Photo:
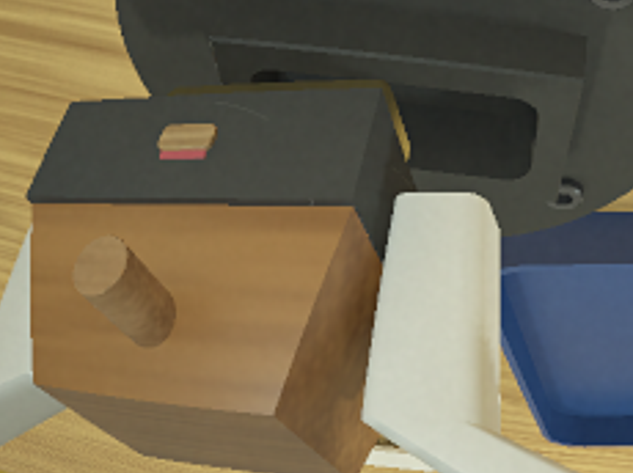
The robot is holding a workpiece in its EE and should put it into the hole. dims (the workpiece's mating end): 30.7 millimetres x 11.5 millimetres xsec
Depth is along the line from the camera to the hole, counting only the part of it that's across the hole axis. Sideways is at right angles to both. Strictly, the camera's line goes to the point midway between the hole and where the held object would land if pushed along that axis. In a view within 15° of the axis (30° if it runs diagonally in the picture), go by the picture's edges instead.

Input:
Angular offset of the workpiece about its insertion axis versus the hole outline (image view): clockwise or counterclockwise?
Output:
counterclockwise
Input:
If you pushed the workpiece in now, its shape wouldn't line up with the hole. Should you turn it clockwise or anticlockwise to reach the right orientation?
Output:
Turn it clockwise.
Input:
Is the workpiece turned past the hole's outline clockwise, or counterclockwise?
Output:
counterclockwise
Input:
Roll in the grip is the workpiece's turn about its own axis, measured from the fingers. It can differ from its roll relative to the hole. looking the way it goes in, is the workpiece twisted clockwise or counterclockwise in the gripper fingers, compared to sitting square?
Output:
clockwise
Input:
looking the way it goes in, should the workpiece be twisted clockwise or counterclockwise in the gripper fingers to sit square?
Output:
counterclockwise
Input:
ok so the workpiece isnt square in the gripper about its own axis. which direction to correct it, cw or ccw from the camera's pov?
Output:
ccw
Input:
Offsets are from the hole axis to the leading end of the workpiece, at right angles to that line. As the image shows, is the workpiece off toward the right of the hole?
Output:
No
